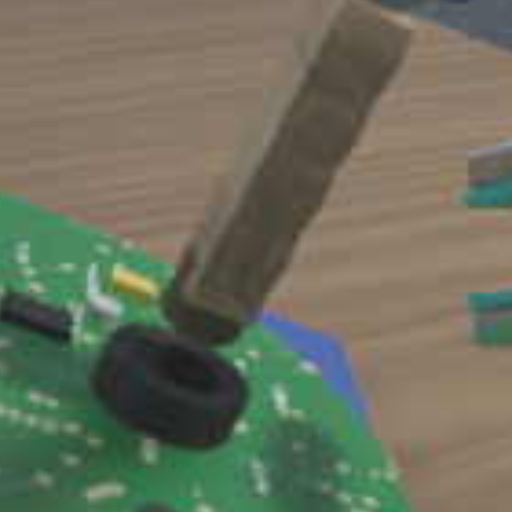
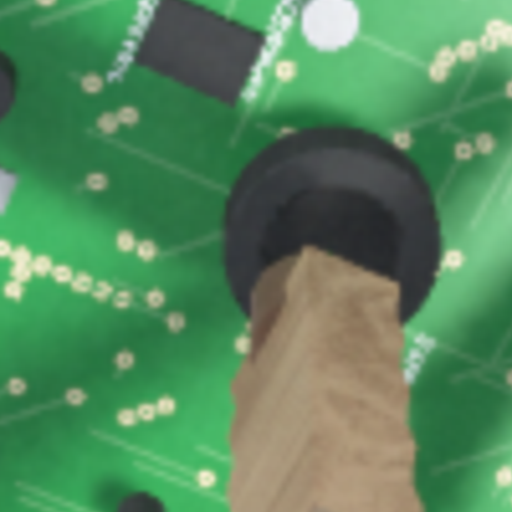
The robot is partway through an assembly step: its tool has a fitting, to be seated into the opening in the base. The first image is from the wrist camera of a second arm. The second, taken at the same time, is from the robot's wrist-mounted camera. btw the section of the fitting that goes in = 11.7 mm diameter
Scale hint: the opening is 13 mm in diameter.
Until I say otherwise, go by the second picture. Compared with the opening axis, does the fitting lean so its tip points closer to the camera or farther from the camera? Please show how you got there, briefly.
Tip at (312, 305)
30 mm back along its center line: (317, 475)
If it were straight, that would be at (329, 450)
The difference has a component of 24.1 px farther from the camera
At about 10.79 px/mm, that's 24.1 / 10.79 = 2.2 mm
Its back end leans asin(2.2 / 30) = 4° that way, so its tip points closer to the camera
=> Closer

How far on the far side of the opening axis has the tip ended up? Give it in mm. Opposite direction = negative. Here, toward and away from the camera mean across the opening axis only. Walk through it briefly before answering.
The second picture: tip at (312, 305), opening at (332, 254)
The first picture: tip at (198, 321), opening at (182, 363)
Let g be the gap along the axis, d the offset away from the second picture's camera, and s the offset to the right in the second picture
s ≈ -2.5 mm
In the second picture it looks 4.4 mm out along the axis: 0.38 g + 0.93 d + 0.01 s = 4.4
In the first picture it looks 6.0 mm out along the axis: 0.91 g - 0.28 d + 0.3 s = 6.0
Solving: g = 7.9 mm, d = 1.5 mm
=> +1.5

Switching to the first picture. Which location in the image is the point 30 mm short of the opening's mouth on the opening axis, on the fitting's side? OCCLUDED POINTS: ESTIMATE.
(277, 171)

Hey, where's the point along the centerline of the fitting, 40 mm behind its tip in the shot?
(341, 54)

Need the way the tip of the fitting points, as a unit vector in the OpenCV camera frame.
[-0.46, 0.78, 0.41]

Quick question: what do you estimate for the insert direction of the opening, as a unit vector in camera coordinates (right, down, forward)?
[-0.45, 0.83, 0.34]

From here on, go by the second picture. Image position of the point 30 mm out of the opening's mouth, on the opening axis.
(351, 388)

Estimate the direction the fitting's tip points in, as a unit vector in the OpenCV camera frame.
[0.06, -0.56, 0.83]

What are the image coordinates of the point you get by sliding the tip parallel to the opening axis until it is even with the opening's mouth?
(308, 273)

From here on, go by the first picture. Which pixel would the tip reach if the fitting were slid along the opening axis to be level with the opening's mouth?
(174, 369)
